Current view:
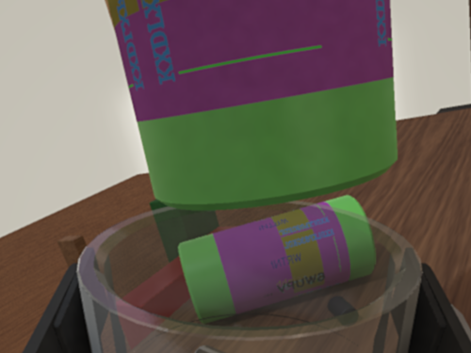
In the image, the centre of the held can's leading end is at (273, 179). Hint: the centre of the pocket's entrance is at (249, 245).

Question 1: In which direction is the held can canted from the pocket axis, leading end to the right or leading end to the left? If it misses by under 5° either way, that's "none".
right
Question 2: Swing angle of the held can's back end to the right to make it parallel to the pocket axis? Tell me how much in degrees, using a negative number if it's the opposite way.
9.5
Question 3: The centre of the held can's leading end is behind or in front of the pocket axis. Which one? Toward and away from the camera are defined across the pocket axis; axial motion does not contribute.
behind
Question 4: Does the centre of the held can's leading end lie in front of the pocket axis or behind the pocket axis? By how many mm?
behind, 19 mm
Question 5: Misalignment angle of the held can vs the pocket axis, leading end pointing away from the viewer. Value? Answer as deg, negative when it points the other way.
-4.9
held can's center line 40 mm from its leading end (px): (250, 17)
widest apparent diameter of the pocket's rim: 292 px
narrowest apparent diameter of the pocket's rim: 118 px
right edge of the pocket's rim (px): (392, 247)
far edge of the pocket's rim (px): (252, 203)
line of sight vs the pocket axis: 67.3°
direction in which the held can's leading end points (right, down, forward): [0.16, 0.92, 0.36]
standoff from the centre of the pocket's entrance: 12 mm
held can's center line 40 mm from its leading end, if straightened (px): (277, 13)
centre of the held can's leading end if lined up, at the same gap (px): (249, 199)
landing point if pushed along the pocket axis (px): (272, 220)
